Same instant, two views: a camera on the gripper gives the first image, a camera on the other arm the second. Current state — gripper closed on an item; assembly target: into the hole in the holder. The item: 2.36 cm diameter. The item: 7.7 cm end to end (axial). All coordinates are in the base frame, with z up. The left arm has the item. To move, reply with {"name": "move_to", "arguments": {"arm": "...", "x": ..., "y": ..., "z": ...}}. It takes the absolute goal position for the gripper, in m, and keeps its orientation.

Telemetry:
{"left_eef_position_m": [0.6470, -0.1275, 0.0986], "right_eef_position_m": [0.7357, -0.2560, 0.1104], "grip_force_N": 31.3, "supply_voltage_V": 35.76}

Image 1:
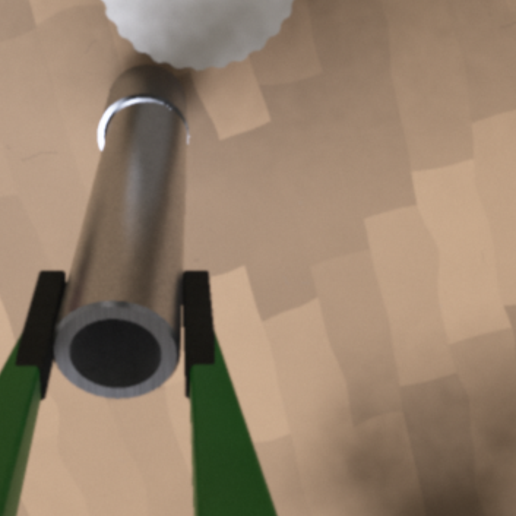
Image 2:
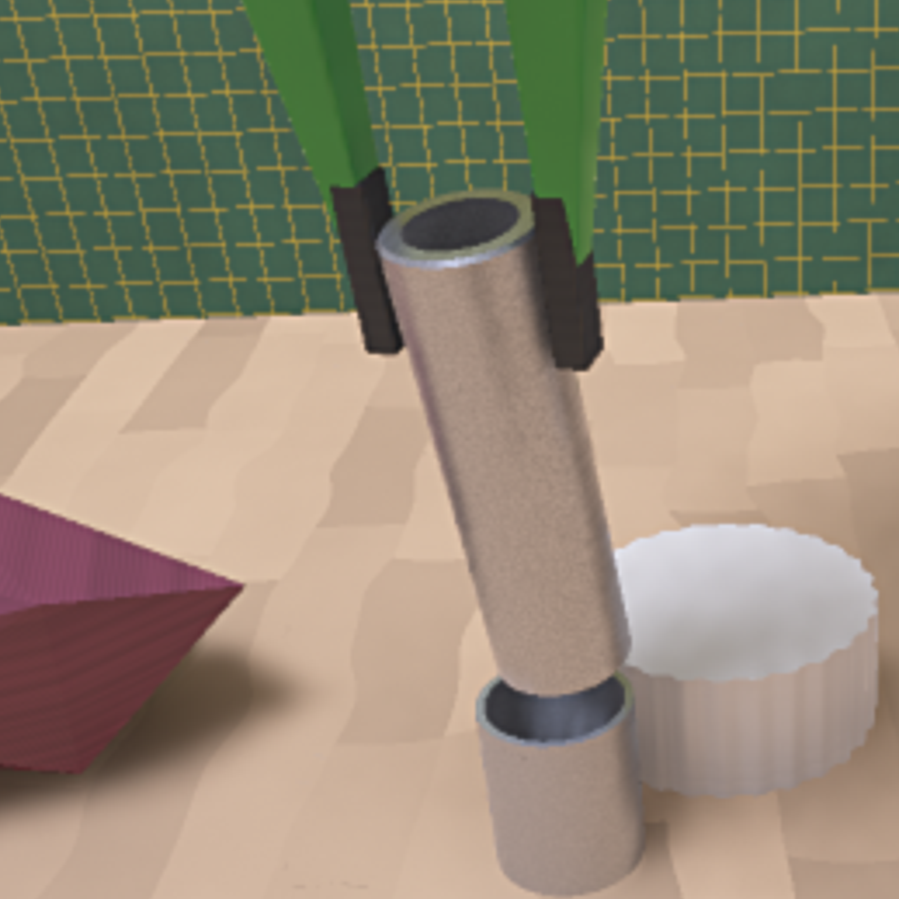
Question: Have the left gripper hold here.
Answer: {"name": "move_to", "arguments": {"arm": "left", "x": 0.6470, "y": -0.1275, "z": 0.0986}}
